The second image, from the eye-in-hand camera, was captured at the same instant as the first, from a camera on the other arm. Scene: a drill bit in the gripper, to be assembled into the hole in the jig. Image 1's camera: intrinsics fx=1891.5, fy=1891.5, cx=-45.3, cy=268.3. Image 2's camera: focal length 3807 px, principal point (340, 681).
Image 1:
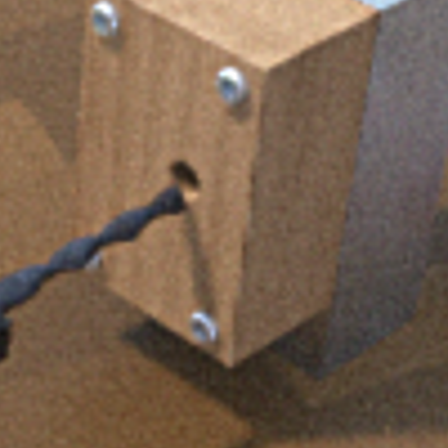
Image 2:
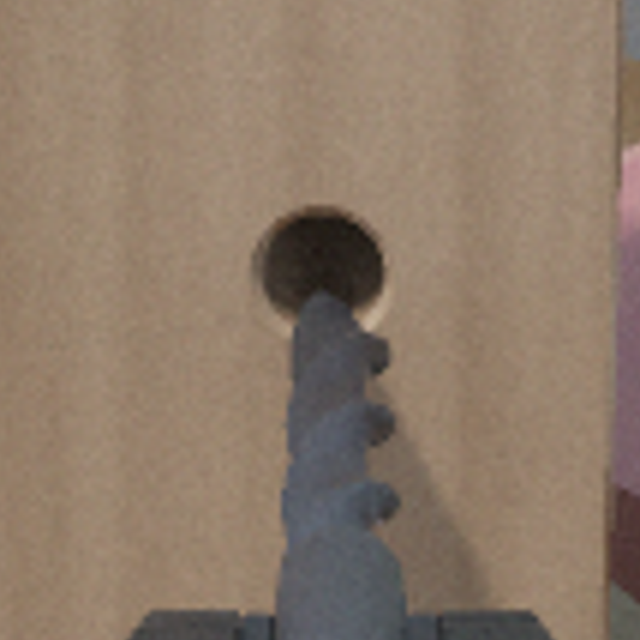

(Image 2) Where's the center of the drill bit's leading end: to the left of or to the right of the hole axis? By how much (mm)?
right, 1.3 mm
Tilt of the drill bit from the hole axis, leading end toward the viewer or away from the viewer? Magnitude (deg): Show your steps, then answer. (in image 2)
If it were straight, the drill bit would be seen about 17° from end-on
It's seen about 14° from end-on
Its tail end leans 17 - 14 = 3° toward the viewer, so its leading end points away from the viewer
Answer: away, 3 degrees
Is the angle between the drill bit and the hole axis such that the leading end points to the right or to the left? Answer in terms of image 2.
left
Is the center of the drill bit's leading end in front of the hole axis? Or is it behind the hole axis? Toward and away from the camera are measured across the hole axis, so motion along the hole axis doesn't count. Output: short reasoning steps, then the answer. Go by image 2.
Image 2: leading end at (340, 335), hole at (322, 277)
Image 1: leading end at (179, 197), hole at (183, 179)
Let g be the gap along the axis, d the offset away from image 2's camera, and s the offset to the right in image 2
s ≈ 1.3 mm
In image 2 it looks 2.4 mm out along the axis: 0.28 g + 0.96 d - 0.01 s = 2.4
In image 1 it looks 2.0 mm out along the axis: 0.77 g + 0.54 d - 0.34 s = 2.0
Solving: g = 1.8 mm, d = 2.0 mm
Answer: behind
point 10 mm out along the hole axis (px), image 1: (140, 203)
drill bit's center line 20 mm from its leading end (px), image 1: (96, 244)
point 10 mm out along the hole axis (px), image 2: (309, 339)
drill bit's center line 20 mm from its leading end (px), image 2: (340, 453)
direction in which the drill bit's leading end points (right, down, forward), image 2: [0.00, -0.33, 0.95]
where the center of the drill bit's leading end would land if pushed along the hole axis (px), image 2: (342, 325)
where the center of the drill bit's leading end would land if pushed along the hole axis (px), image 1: (186, 193)
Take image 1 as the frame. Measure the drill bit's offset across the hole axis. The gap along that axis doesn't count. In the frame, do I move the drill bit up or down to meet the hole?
up
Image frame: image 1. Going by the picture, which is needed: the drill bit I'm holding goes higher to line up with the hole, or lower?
higher
